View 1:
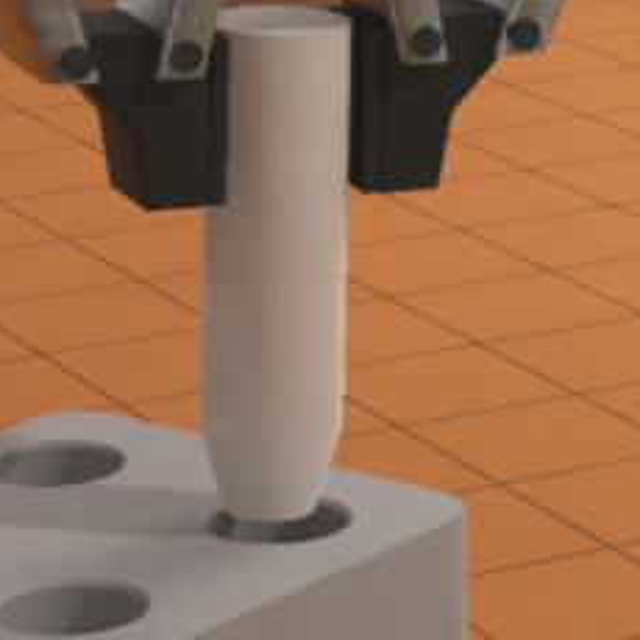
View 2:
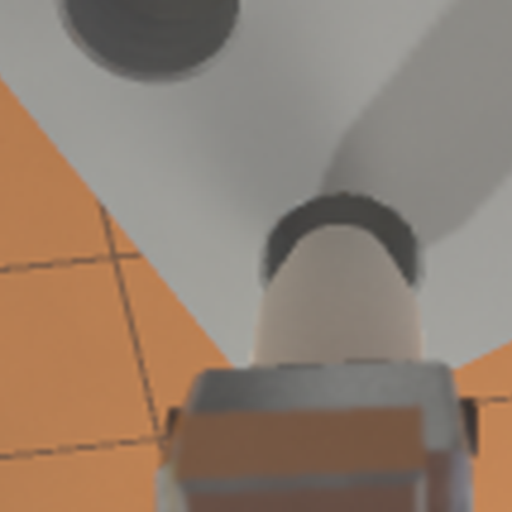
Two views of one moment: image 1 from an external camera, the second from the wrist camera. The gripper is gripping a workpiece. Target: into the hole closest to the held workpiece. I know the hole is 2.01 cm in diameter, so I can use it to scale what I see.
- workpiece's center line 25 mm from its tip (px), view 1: (272, 334)
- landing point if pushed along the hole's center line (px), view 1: (269, 520)
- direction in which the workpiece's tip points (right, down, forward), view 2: [-0.08, -0.53, 0.84]
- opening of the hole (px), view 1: (276, 518)
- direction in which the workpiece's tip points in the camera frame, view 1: [-0.03, 0.98, 0.19]
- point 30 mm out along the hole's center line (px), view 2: (342, 411)
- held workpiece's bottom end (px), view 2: (339, 266)
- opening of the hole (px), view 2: (342, 265)
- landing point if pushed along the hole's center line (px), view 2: (339, 257)
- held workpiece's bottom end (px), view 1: (269, 506)
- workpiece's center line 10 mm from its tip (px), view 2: (338, 313)
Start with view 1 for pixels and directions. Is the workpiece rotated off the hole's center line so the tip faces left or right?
left
